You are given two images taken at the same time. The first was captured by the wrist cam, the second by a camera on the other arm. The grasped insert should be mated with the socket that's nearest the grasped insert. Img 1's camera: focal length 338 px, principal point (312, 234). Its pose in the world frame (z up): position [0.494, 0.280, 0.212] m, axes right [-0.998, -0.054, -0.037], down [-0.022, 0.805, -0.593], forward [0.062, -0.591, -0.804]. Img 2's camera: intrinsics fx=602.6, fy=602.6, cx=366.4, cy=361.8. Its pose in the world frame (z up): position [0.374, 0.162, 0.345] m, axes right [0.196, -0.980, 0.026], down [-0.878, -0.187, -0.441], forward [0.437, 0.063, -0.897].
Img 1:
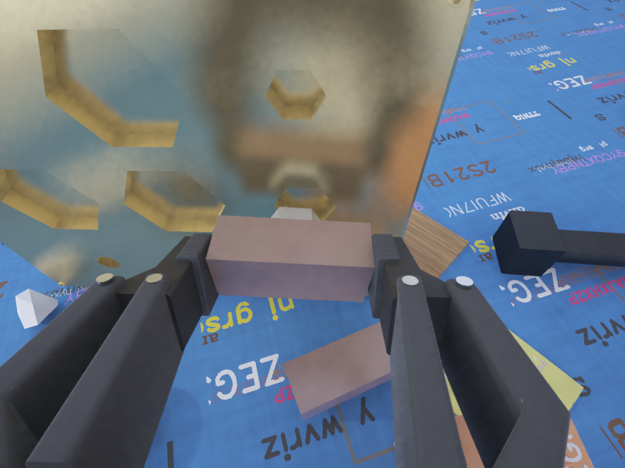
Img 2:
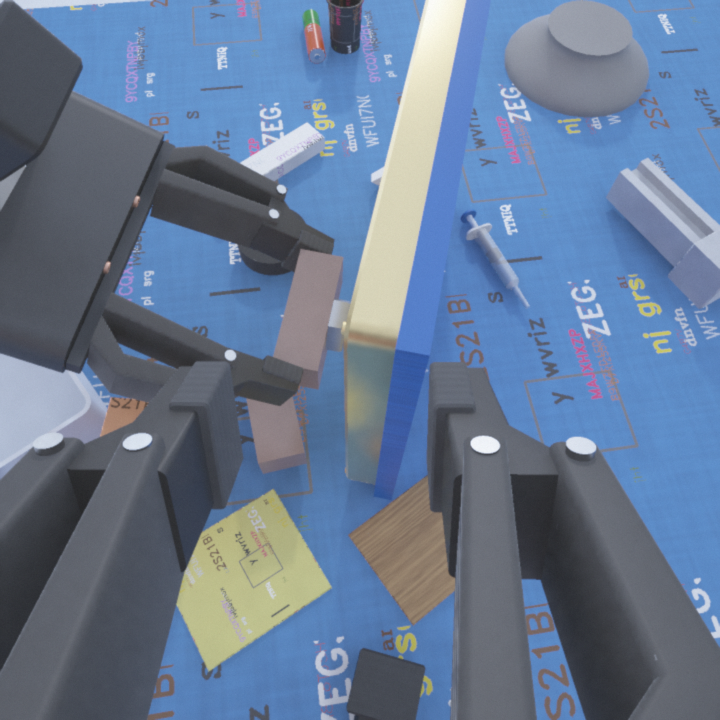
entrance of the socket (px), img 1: (304, 206)
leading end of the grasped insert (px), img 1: (295, 225)
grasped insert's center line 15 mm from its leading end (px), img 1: (293, 254)
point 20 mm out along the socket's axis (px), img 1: (301, 244)
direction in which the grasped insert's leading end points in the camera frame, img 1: [0.03, -0.78, 0.63]
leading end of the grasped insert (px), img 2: (346, 326)
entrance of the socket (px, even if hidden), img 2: (365, 335)
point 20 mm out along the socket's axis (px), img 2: (323, 327)
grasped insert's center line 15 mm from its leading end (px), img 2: (315, 320)
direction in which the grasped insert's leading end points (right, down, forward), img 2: [0.98, 0.19, -0.01]
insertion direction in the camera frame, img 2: [0.98, 0.19, -0.06]
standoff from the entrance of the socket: 9.7 mm
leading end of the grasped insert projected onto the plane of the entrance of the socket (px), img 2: (367, 330)
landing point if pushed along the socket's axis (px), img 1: (297, 208)

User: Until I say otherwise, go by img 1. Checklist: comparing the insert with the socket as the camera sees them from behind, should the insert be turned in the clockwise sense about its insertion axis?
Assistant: No

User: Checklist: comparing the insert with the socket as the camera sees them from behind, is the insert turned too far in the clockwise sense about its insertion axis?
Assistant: Yes

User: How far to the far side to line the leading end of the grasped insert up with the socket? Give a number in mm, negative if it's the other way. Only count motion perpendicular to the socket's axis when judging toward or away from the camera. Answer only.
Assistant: -1.4

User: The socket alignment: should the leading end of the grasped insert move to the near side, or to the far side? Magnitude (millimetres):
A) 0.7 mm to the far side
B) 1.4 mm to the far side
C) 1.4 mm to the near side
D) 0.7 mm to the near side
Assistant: C

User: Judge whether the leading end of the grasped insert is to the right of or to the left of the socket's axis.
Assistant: left

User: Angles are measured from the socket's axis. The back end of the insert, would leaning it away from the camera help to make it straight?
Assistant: Yes

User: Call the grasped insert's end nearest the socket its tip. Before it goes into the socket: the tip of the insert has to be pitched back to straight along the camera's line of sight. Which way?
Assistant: Toward the lens
